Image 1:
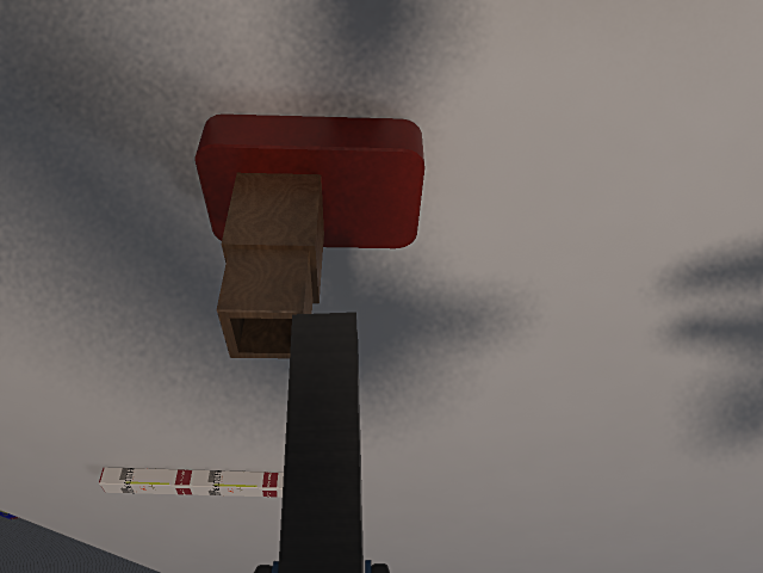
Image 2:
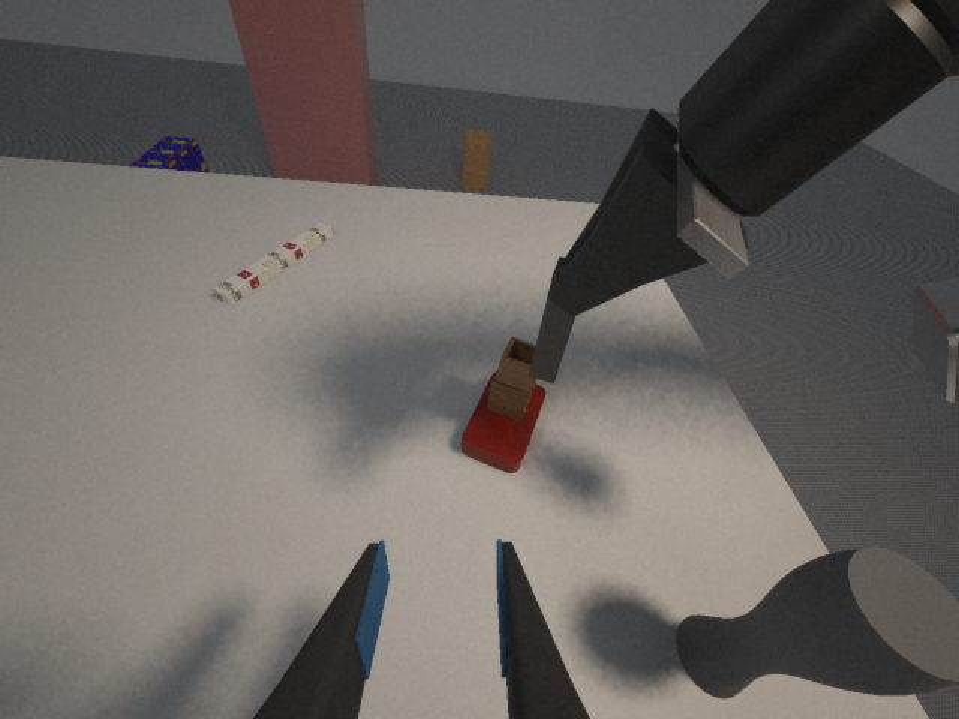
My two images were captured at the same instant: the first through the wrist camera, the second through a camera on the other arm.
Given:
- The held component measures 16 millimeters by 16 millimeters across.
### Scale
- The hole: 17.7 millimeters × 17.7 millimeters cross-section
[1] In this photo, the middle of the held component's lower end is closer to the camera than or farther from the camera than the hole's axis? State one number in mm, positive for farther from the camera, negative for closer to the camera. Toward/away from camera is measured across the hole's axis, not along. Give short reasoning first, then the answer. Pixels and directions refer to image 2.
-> Image 2: tip at (544, 370), hole at (523, 352)
Image 1: tip at (326, 330), hole at (264, 336)
Let g be the gap along the axis, d the offset away from image 2's camera, and s the offset to the right in image 2
s ≈ 16.5 mm
In image 2 it looks -7.6 mm out along the axis: 0.71 g + 0.71 d - 0.03 s = -7.6
In image 1 it looks 15.6 mm across the axis (right is positive): -0.97 d - 0.25 s = 15.6
Solving: g = 10.3 mm, d = -20.3 mm
So: -20.3
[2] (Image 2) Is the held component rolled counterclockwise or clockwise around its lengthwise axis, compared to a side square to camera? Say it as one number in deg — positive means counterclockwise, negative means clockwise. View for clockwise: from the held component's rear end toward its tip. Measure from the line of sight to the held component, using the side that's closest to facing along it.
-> -1
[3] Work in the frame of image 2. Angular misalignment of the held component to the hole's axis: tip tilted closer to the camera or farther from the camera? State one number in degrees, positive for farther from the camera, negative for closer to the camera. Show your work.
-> Tip at (544, 370)
50 mm back along its center line: (561, 310)
If it were straight, that would be at (565, 309)
The difference has a component of 1.9 px closer to the camera
At about 1.18 px/mm, that's 1.9 / 1.18 = 1.6 mm
Its rear end leans asin(1.6 / 50) = 2° that way, so its tip points farther from the camera
So: +2
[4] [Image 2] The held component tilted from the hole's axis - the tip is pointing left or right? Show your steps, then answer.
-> Tip at (544, 370)
50 mm back along its center line: (561, 310)
If it were straight, that would be at (565, 309)
The difference has a component of 4.4 px left
At about 1.92 px/mm, that's 4.4 / 1.92 = 2.3 mm
Its rear end leans asin(2.3 / 50) = 3° that way, so its tip points right
So: right
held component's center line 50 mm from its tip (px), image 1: (324, 529)
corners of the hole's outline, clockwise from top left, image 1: (229, 317), (292, 318), (296, 353), (238, 352)
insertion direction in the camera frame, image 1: [-0.01, -0.77, 0.64]
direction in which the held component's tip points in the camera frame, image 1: [-0.04, -0.80, 0.60]
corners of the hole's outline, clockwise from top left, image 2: (514, 339), (538, 348), (531, 365), (506, 356)
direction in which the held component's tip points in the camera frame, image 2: [-0.06, 0.66, 0.75]
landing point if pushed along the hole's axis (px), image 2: (540, 381)
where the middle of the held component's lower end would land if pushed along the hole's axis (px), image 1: (328, 299)
